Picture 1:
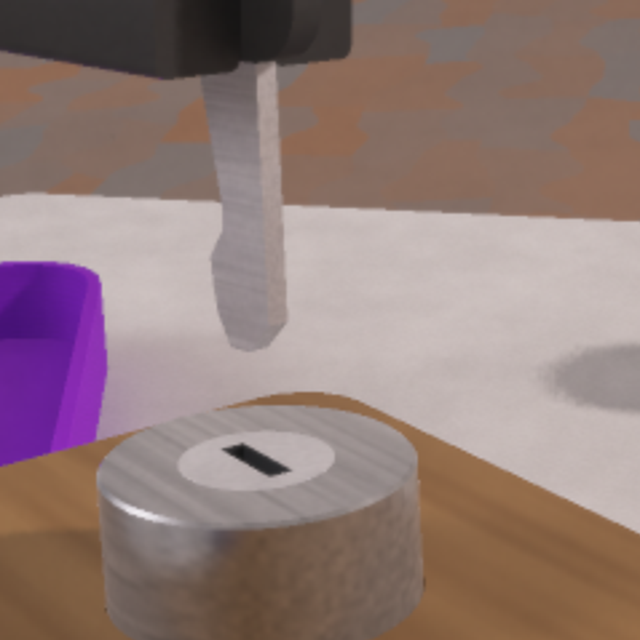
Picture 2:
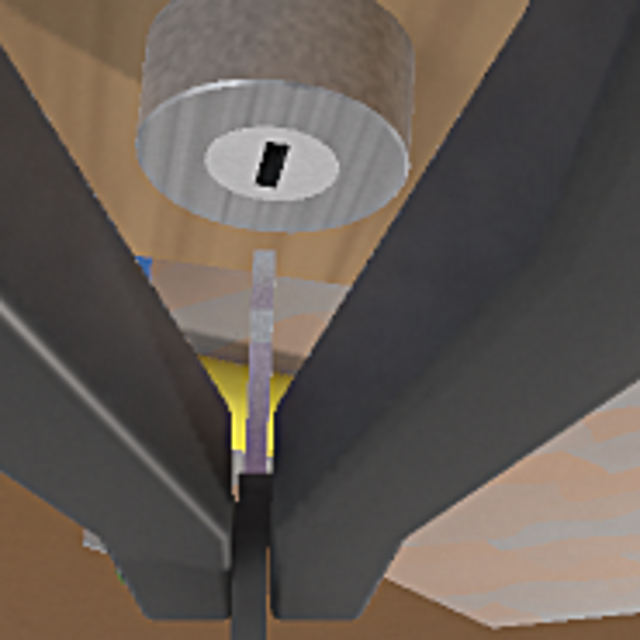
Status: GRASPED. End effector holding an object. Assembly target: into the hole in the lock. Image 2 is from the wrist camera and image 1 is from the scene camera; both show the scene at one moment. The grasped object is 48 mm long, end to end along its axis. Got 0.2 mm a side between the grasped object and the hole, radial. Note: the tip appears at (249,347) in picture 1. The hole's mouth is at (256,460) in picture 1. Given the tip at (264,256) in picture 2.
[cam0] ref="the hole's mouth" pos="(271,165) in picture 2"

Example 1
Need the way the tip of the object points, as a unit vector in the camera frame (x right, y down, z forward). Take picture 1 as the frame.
[0.05, 0.99, 0.13]
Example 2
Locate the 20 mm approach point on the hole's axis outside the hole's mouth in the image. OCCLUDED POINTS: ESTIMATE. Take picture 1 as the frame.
(242,255)
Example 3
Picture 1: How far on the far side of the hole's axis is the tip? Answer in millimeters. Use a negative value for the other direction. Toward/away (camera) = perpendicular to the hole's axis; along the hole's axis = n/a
0.0
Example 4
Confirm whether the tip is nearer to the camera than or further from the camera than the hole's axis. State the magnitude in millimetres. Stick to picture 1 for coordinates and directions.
0.0 mm
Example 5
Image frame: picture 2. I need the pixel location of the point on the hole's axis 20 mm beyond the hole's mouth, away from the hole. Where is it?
(257,332)
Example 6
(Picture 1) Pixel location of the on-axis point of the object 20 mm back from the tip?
(238,135)
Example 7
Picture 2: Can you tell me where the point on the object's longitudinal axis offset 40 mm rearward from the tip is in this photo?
(250,612)
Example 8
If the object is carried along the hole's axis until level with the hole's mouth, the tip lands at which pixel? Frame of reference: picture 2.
(272,165)
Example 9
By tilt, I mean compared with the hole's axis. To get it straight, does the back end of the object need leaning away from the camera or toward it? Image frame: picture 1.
Toward the camera
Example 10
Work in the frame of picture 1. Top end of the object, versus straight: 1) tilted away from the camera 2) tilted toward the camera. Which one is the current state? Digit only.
1
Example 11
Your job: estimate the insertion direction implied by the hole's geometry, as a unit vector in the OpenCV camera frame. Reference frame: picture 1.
[0.06, 0.98, 0.18]
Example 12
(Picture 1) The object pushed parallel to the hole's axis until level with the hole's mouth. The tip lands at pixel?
(256,460)
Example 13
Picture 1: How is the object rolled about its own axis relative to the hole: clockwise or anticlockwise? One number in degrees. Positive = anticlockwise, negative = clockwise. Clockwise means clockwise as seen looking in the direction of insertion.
+8
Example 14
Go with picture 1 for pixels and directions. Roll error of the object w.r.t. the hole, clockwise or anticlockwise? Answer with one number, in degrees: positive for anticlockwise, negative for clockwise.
+8
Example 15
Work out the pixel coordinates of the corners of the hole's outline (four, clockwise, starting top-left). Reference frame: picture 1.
(219,449), (243,443), (293,470), (269,477)
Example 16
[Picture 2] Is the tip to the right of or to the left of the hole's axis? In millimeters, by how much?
right, 0.1 mm
